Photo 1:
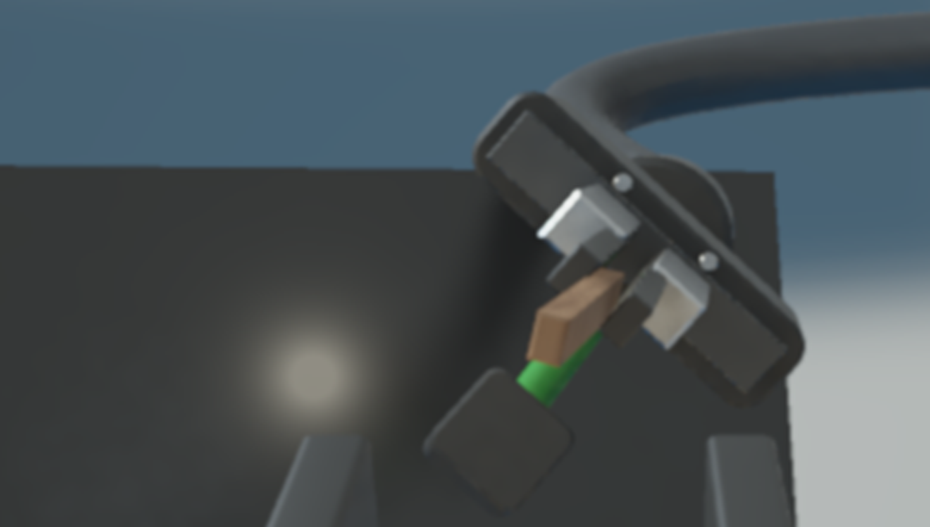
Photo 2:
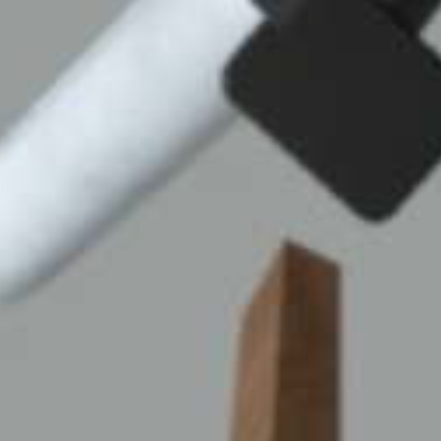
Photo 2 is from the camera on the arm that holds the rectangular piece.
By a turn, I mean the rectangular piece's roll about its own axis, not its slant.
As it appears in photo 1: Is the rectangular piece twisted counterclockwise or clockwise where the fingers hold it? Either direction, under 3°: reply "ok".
Counterclockwise
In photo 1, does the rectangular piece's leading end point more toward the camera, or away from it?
Toward
